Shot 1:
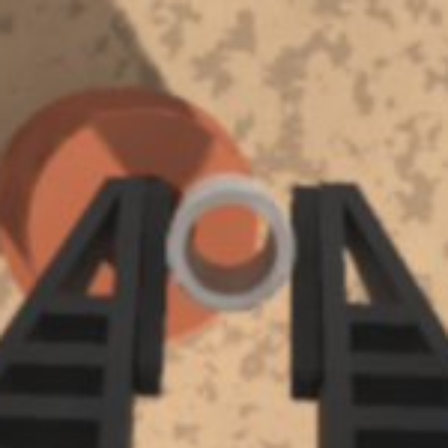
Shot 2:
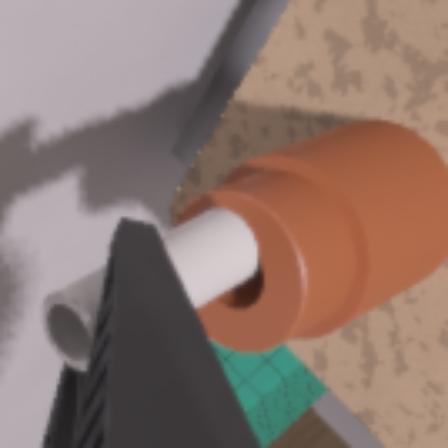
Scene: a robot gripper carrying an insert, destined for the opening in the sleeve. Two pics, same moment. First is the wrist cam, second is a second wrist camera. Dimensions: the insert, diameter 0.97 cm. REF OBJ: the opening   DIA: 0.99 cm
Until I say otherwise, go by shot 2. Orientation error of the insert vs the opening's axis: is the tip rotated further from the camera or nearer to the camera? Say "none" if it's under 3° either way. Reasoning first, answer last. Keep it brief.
Tip at [227, 244]
20 mm back along its center line: [113, 307]
If it were straight, that would be at [123, 290]
The difference has a component of 17.3 px further from the camera
At about 6.16 px/mm, that's 17.3 / 6.16 = 2.8 mm
Its tail end leans asin(2.8 / 20) = 8° that way, so its tip points nearer to the camera
Final answer: Nearer
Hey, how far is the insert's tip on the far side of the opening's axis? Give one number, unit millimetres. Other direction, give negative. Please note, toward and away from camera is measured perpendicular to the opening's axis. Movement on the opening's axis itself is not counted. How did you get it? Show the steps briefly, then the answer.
Tip at [227, 244], opening at [232, 273]
Gap along the axis ≈ 5.9 mm
Pushed straight in, it lands at [254, 233]
Its miss has a component of 36.9 px nearer to the camera
Scale that way ≈ 6.06 px/mm
Offset = 36.9 / 6.06 = 6.1 mm
Final answer: -6.1
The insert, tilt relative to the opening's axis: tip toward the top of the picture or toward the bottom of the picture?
Up
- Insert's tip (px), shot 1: [228, 226]
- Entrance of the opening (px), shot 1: [143, 227]
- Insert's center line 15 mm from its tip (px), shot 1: [229, 238]
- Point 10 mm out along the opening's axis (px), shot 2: [185, 295]
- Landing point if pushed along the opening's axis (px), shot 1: [218, 222]
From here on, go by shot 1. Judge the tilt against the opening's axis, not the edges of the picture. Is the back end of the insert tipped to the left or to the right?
left
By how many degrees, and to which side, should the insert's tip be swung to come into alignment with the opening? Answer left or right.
9 degrees, left
